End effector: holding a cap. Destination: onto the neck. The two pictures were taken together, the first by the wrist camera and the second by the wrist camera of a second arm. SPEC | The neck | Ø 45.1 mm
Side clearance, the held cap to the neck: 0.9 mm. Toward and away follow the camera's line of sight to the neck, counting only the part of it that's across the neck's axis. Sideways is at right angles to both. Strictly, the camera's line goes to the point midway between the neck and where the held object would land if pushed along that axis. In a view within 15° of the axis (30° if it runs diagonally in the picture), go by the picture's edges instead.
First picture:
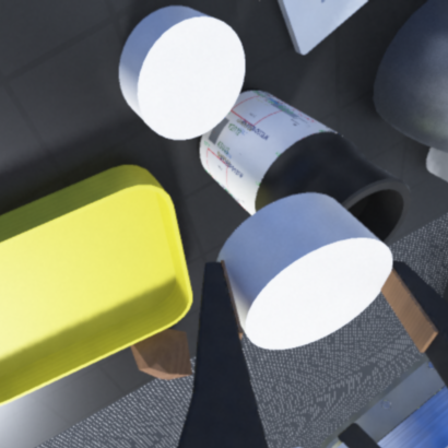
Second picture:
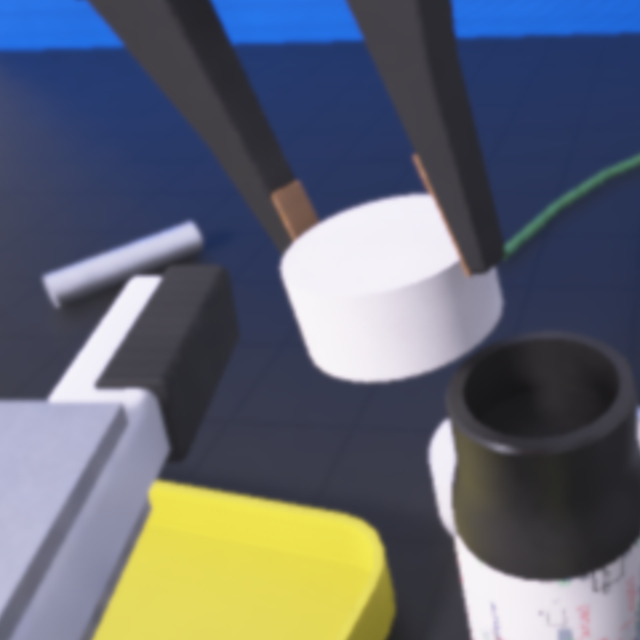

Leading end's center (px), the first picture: [279, 251]
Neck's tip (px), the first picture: [363, 230]
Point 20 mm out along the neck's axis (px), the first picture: [403, 261]
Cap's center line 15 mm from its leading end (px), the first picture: [303, 280]
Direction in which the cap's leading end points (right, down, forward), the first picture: [-0.27, -0.65, 0.71]
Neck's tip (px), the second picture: [541, 384]
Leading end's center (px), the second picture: [407, 320]
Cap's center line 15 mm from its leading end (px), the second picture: [393, 271]
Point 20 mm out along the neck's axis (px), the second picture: [534, 313]
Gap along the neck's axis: 3.4 mm
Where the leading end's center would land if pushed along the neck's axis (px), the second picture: [409, 331]
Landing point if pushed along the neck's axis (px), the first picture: [273, 246]
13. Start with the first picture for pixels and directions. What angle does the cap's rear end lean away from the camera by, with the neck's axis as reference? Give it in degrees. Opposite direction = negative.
-2
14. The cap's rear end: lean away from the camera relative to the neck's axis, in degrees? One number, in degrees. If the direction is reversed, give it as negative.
-2
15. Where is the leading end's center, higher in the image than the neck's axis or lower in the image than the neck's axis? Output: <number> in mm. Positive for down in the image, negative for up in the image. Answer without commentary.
25.5
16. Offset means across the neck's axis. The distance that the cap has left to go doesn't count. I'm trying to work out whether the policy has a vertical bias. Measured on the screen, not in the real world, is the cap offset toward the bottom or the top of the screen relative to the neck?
Bottom
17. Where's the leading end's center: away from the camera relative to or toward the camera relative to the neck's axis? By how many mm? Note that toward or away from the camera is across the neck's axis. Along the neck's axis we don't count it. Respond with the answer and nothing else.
34.6 mm toward
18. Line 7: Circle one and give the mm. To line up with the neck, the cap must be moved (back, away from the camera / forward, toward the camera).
Back, away from the camera, 34.6 mm
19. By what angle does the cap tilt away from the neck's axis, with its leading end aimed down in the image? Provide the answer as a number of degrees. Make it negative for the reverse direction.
-4
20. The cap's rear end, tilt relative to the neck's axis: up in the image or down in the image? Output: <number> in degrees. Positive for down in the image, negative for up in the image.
4
